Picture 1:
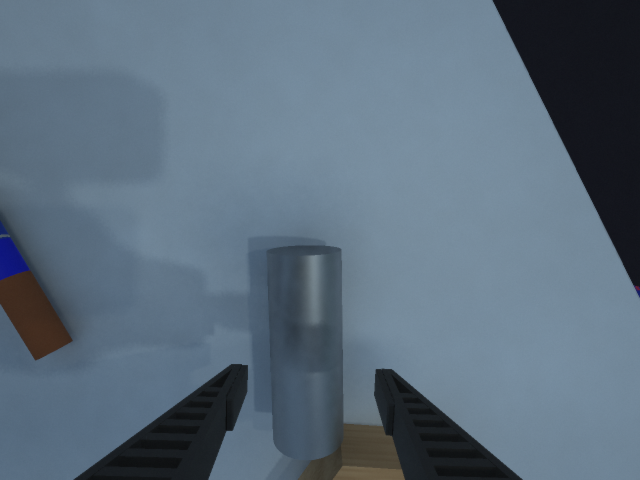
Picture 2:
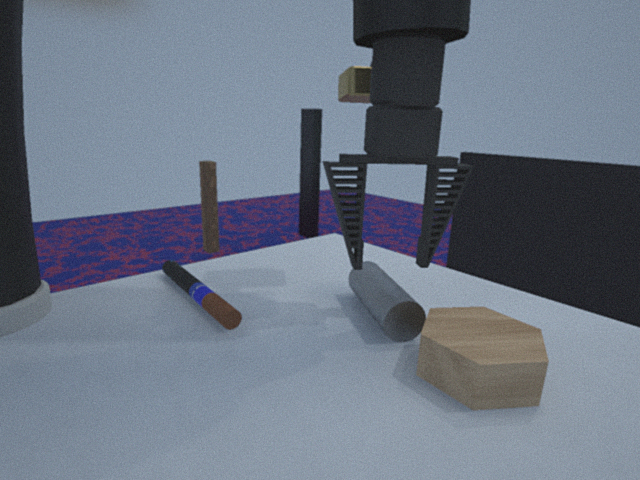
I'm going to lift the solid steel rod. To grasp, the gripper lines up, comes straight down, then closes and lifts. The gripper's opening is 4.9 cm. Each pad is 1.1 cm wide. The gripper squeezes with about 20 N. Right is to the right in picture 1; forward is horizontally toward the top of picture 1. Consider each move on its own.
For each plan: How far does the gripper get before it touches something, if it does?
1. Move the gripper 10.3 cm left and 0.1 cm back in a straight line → All the way
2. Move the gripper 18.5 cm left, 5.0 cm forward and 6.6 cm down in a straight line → About 3.4 cm
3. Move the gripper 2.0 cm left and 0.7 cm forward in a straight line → All the way
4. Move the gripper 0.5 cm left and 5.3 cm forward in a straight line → All the way
